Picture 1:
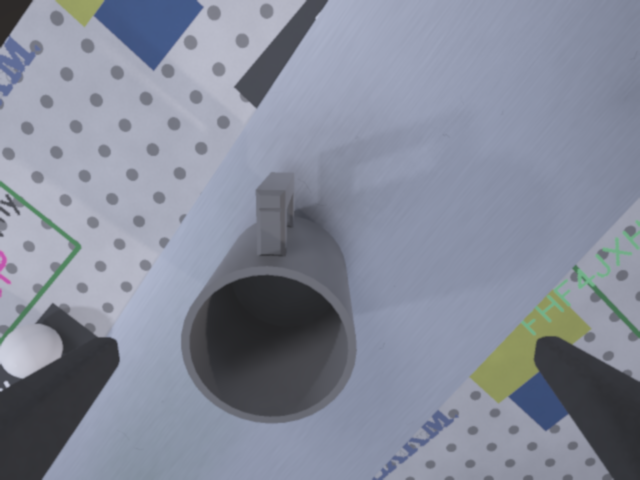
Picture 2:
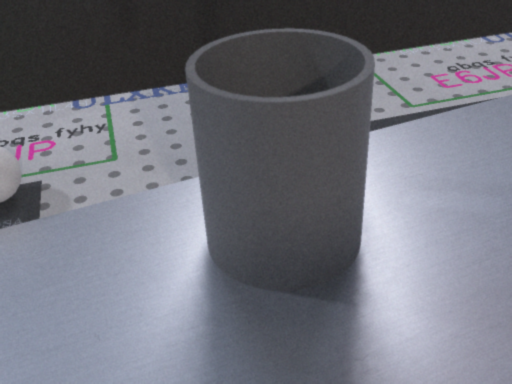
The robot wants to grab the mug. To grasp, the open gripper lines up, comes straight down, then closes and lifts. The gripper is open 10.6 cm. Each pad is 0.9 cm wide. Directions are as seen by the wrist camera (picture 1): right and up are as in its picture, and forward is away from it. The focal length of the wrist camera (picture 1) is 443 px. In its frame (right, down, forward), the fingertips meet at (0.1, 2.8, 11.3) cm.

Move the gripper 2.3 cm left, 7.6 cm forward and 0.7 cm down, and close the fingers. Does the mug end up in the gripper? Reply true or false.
true

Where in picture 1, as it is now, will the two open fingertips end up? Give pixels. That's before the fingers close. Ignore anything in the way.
(145, 323) and (394, 323)

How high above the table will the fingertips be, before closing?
7.9 cm
